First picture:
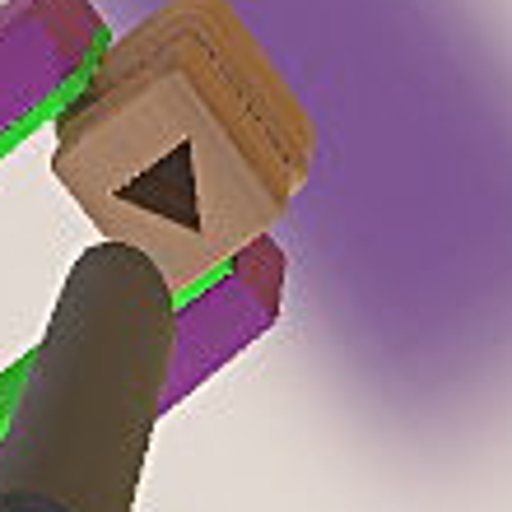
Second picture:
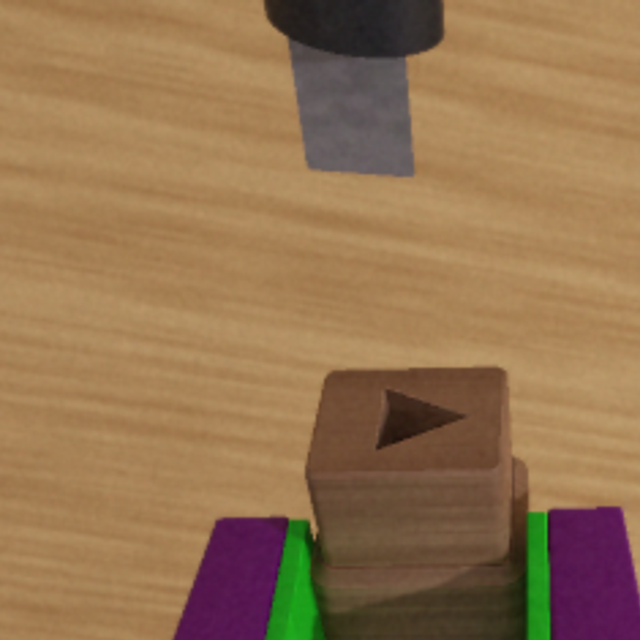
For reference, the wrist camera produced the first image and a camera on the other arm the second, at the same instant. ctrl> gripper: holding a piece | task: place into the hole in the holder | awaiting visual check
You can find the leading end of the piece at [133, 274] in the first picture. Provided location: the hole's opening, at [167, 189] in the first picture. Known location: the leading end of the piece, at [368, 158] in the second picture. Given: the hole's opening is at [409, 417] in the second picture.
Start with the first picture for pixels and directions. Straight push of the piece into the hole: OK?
No. Tilt the piece's tail end 3° nearer to the camera, pivoting on its tip. Roll it 38° anticlockwise, as seen from its tail end. Shift the piece 0.5 mm further from the camera. Then guide it straight in.
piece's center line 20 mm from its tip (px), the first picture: [96, 389]
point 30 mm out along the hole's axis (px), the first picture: [123, 317]
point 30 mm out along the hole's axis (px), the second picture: [362, 52]
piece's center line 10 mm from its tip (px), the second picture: [352, 11]
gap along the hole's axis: 22.7 mm
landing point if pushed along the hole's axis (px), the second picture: [403, 415]
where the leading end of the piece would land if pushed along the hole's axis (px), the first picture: [165, 182]
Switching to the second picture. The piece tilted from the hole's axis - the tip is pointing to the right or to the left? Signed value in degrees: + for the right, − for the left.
-2
